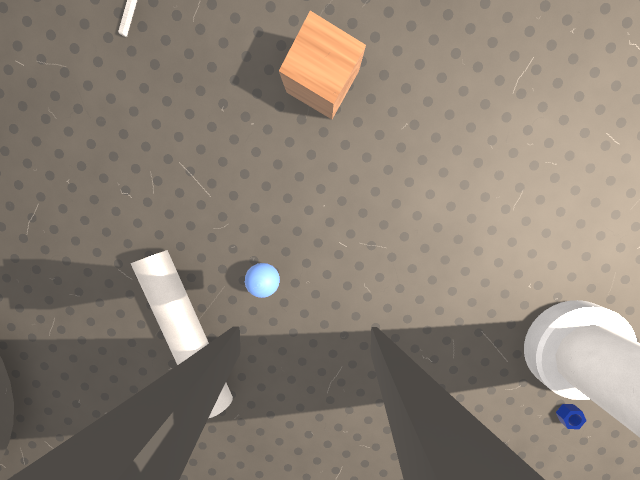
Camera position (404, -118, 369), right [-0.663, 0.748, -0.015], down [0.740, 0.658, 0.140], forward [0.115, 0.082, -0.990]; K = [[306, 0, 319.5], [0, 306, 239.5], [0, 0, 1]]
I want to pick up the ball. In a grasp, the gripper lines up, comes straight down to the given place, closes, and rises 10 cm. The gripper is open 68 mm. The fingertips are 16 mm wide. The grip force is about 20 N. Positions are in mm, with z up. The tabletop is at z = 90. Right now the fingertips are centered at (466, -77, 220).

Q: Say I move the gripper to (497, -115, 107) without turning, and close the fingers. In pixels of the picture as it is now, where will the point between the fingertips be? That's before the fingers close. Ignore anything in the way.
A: (257, 278)

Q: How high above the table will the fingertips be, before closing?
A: 17 mm

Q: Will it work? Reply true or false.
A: true
